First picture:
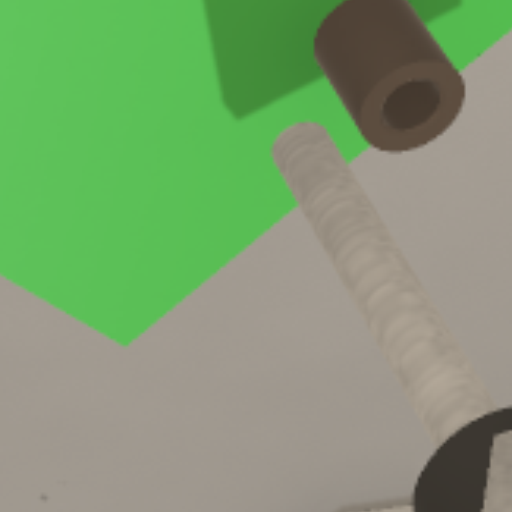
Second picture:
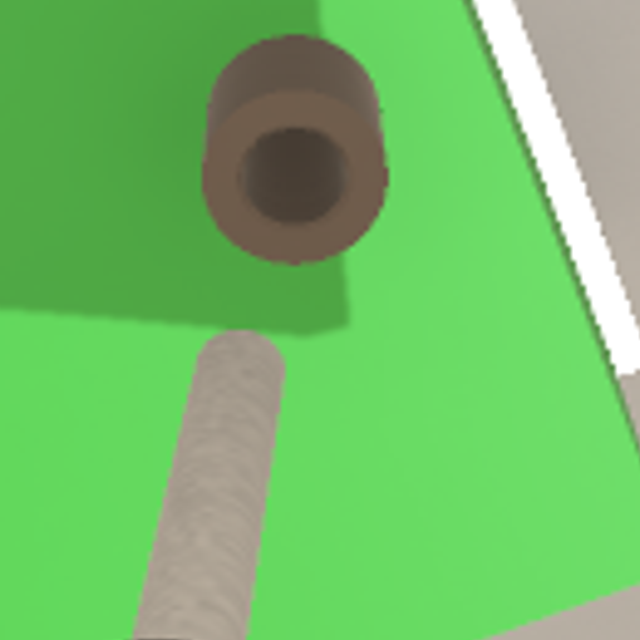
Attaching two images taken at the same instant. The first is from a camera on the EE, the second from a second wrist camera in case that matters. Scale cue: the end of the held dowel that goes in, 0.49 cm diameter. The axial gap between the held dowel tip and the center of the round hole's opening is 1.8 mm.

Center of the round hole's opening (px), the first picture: (412, 107)
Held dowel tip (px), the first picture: (300, 146)
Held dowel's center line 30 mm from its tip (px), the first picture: (444, 389)
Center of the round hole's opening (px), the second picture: (294, 178)
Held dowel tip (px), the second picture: (240, 370)
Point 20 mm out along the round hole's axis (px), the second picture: (298, 323)
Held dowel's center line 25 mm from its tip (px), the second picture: (196, 599)
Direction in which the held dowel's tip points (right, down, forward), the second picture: [0.00, -0.57, 0.82]
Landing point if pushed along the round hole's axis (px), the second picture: (240, 357)
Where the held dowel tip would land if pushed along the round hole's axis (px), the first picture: (292, 132)
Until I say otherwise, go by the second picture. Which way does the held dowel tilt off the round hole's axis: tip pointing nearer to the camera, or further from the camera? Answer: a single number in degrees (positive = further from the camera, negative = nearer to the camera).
0
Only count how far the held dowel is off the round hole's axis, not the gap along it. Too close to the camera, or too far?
Too far.
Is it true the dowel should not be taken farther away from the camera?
Yes
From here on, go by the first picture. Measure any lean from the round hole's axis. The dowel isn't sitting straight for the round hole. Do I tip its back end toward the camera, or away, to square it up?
Away
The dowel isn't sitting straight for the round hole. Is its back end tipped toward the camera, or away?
Toward
